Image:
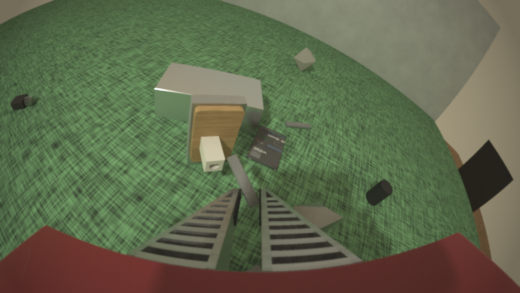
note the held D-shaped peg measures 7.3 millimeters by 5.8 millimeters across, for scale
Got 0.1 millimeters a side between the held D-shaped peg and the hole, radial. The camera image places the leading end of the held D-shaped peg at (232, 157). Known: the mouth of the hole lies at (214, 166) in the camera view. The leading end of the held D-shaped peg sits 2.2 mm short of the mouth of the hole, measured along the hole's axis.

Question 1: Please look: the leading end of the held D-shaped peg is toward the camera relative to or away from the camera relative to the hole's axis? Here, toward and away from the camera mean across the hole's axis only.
toward
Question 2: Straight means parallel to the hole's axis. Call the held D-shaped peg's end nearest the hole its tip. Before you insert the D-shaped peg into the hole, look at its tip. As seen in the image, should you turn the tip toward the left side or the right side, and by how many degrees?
The right side, 7 degrees
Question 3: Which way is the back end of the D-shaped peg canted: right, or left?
It's canted right.
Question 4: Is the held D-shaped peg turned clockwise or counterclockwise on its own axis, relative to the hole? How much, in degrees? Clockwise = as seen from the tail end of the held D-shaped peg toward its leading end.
Can't tell exactly from this view: somewhere between 0° and 41° counterclockwise. I'd look again from closer, or from another side.
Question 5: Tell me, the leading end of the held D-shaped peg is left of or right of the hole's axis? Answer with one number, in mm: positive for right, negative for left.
13.2
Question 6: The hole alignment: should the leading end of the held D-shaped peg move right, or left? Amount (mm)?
left, 13.2 mm
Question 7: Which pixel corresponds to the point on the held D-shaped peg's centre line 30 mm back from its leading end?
(250, 196)
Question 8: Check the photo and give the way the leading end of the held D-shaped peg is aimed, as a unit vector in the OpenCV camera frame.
[-0.43, -0.75, 0.50]
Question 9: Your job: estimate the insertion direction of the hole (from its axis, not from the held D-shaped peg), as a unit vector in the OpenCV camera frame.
[-0.32, -0.77, 0.56]
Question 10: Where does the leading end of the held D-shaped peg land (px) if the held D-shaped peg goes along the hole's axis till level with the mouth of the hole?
(231, 154)
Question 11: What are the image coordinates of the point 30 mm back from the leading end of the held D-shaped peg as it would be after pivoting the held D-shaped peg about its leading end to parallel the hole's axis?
(244, 197)
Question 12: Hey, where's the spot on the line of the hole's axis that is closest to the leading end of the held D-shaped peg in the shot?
(215, 168)
